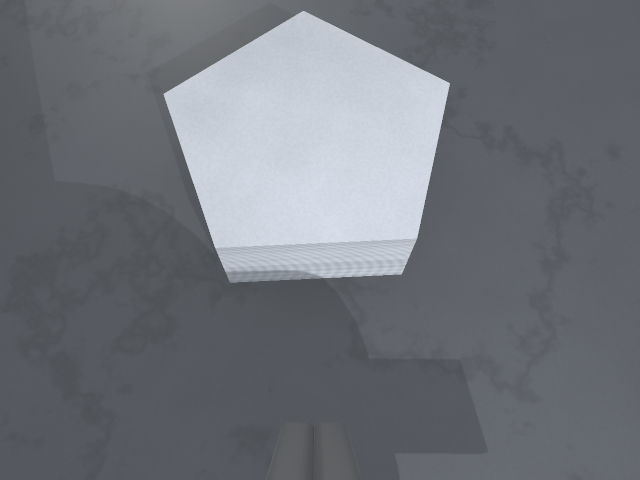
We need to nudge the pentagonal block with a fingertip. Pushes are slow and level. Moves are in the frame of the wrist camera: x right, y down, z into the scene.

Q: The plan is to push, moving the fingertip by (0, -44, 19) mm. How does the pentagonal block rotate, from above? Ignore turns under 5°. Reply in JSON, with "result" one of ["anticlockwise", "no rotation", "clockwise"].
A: {"result": "no rotation"}

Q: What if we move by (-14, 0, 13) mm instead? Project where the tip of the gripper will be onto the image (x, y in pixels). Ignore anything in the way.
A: (252, 416)

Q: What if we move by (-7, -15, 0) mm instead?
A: (278, 363)

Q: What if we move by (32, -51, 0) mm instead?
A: (472, 190)

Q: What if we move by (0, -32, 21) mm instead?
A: (315, 274)
